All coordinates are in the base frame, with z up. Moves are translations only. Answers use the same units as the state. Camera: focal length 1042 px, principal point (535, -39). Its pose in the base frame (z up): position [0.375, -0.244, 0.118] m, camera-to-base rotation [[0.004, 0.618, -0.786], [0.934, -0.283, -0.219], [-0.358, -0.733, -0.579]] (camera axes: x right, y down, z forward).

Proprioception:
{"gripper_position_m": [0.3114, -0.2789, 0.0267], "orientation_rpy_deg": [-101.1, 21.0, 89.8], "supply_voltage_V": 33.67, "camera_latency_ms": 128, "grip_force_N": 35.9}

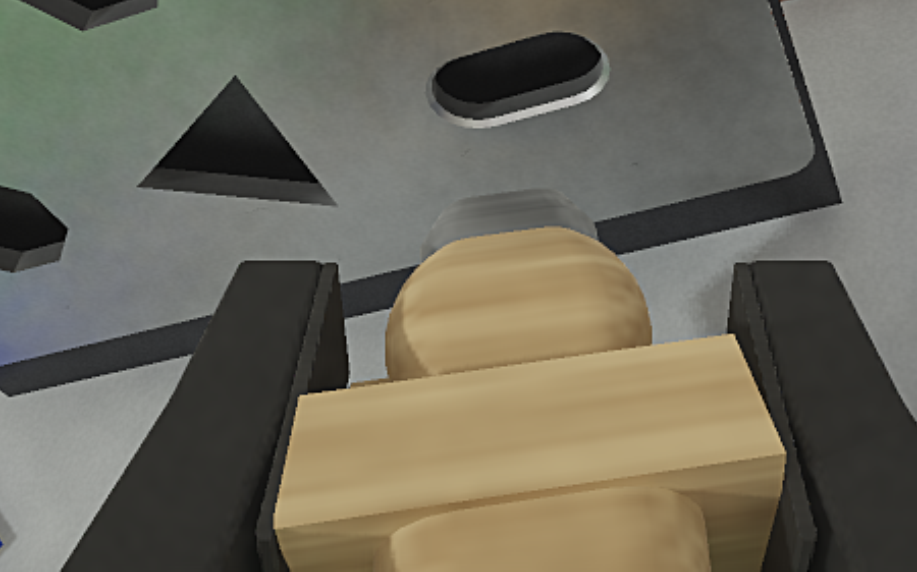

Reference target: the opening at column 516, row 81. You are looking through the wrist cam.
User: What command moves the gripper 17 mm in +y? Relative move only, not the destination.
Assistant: [0.0000, 0.0170, 0.0000]
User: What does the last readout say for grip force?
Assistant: 35.9 N
